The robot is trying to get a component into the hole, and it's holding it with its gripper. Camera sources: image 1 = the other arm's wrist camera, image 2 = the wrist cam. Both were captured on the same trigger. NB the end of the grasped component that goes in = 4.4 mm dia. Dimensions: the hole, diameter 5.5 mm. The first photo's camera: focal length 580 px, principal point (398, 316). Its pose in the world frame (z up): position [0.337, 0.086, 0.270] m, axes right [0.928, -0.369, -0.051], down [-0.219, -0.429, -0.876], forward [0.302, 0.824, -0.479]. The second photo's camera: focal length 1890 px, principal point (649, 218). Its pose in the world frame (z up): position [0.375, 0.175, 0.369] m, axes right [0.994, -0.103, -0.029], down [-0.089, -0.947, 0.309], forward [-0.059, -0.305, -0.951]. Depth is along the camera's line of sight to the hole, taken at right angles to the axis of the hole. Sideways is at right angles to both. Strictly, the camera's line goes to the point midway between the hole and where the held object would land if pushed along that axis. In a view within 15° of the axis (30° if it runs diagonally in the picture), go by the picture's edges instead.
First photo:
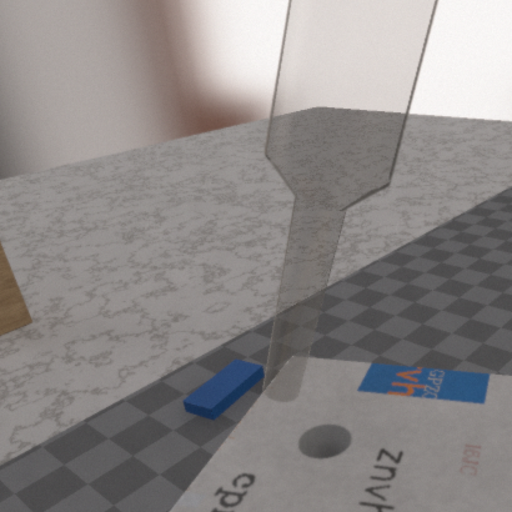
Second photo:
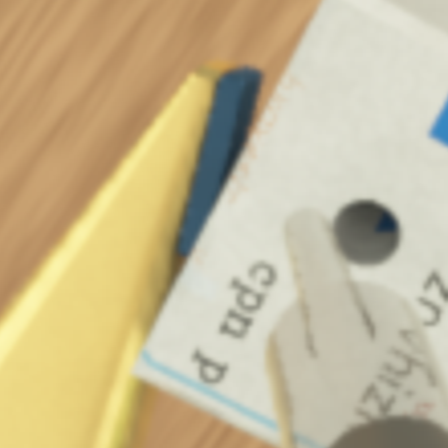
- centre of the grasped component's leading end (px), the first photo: (280, 390)
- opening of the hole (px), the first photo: (325, 440)
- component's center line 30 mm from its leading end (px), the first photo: (348, 72)
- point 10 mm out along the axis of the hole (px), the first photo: (314, 355)
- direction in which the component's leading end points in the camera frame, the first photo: [-0.26, 0.86, 0.43]
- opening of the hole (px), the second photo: (366, 233)
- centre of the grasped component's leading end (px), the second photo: (305, 229)
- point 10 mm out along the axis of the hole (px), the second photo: (344, 273)
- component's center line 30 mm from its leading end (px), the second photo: (364, 406)
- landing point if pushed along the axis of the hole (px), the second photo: (319, 209)
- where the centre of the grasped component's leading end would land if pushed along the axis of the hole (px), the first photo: (288, 436)
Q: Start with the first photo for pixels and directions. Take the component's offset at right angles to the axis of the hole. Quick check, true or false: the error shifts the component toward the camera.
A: False
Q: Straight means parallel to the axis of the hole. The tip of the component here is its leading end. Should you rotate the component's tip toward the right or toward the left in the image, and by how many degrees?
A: Toward the right, 17°
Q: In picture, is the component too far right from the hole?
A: No
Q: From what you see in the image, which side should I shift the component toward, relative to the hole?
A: The right
